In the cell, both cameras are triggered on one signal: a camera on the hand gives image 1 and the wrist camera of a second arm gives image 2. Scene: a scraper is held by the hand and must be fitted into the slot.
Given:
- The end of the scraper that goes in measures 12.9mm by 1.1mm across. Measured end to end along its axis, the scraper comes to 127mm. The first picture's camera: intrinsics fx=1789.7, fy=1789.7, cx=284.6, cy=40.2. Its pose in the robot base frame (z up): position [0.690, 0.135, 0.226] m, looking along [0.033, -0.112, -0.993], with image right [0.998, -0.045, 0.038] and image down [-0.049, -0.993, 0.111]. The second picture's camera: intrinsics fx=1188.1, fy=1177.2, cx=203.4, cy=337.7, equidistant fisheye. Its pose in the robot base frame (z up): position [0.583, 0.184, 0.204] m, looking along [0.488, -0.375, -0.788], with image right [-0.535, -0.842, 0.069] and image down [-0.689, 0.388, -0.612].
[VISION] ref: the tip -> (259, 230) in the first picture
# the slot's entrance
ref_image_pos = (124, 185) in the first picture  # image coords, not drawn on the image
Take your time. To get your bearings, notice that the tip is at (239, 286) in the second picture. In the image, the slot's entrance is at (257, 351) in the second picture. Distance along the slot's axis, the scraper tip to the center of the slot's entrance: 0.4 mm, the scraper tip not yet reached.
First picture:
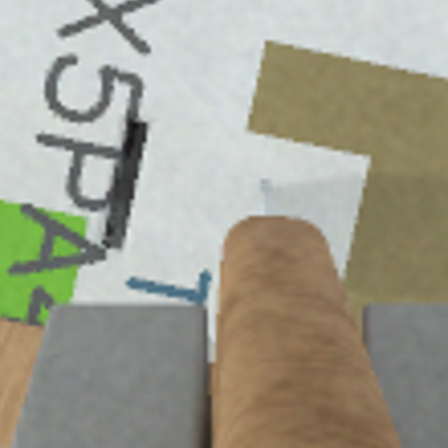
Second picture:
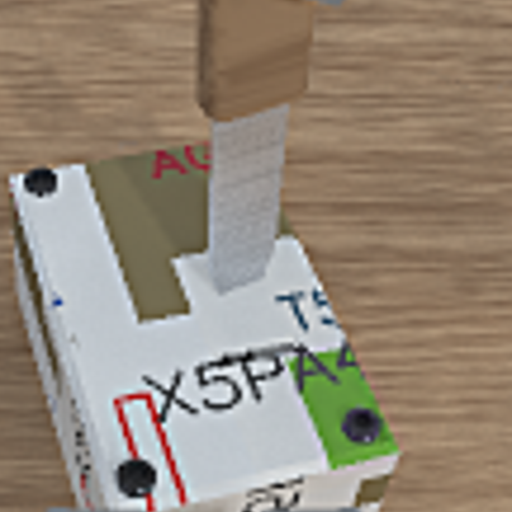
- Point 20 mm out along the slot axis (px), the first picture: (113, 226)
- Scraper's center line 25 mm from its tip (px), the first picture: (264, 271)
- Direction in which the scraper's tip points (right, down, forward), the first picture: [-0.03, -0.05, 1.00]
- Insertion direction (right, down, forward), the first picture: [-0.04, -0.11, 0.99]
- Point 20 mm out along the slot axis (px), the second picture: (270, 278)
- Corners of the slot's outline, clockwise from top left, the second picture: (217, 354), (292, 338), (297, 348), (221, 365)
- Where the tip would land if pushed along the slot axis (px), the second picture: (239, 287)
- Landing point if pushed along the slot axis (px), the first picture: (258, 229)
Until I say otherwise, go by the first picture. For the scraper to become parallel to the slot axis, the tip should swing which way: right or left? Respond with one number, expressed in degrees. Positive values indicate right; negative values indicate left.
0
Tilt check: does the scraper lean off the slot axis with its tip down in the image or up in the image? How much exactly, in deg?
4 degrees down
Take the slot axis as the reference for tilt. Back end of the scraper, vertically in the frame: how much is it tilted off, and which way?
4°, up
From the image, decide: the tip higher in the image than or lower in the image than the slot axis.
Lower
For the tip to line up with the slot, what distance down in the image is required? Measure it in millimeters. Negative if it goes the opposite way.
-4.8
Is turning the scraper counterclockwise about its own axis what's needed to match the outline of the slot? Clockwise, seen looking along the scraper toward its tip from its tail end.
No
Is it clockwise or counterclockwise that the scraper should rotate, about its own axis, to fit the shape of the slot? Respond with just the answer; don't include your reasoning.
Clockwise
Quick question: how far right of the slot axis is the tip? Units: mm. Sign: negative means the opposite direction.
14.2
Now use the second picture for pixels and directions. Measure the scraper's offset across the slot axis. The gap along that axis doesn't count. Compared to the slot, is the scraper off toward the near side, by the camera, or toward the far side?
Toward the far side, 14.1 mm.
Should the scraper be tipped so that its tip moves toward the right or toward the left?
Its tip should move toward the left.
